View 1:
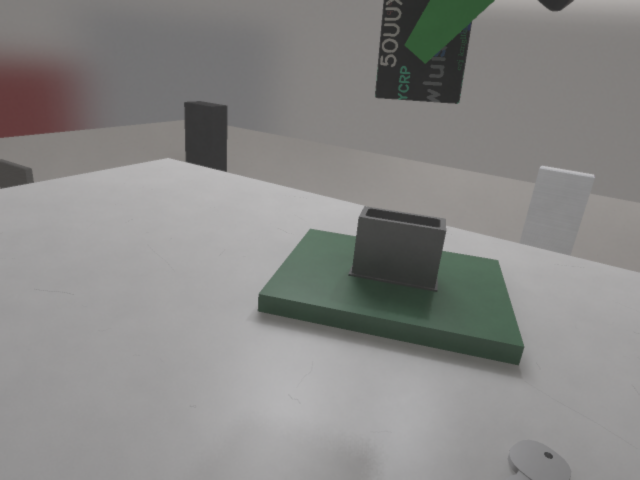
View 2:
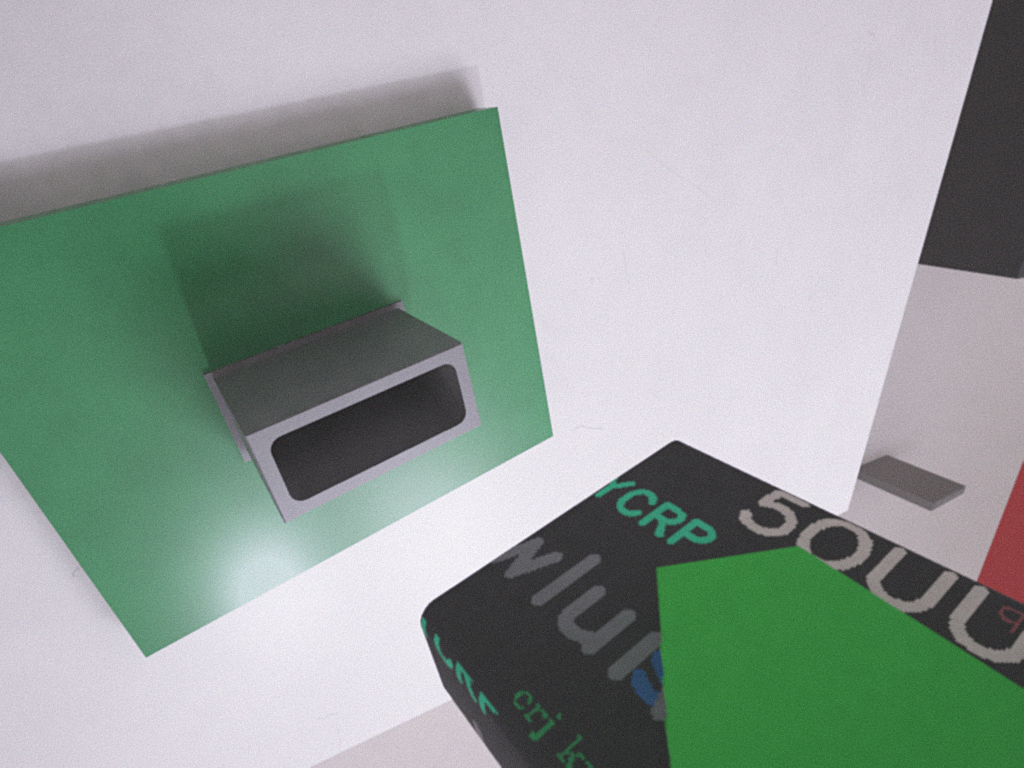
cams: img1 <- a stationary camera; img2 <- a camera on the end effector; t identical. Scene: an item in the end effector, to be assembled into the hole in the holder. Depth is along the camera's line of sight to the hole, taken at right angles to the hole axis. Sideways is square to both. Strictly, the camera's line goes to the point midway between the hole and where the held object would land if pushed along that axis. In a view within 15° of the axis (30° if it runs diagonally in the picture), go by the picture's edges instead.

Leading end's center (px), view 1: (416, 100)
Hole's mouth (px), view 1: (403, 217)
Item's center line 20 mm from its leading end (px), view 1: (420, 67)
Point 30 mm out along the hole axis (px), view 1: (409, 178)
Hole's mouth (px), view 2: (377, 430)
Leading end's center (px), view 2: (570, 554)
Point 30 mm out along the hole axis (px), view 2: (424, 477)
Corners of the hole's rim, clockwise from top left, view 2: (265, 442), (453, 359), (468, 420), (294, 505)
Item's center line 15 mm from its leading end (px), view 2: (639, 608)
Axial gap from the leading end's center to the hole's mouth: 84 mm
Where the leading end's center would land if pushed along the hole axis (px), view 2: (375, 387)
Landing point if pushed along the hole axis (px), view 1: (397, 222)

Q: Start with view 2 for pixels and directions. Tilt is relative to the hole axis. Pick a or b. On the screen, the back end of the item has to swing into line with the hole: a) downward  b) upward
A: a

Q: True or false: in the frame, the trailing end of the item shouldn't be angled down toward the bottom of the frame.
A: False

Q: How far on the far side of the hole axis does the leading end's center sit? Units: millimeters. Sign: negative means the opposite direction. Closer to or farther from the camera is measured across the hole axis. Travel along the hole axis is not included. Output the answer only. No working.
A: -10

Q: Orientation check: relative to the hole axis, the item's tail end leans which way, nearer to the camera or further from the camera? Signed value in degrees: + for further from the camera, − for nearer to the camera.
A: 1

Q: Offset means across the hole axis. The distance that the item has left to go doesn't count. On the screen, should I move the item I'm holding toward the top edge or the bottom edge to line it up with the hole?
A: bottom

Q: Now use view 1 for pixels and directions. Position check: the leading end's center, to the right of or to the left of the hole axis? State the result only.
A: Left

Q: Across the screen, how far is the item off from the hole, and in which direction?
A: 4 mm to the left
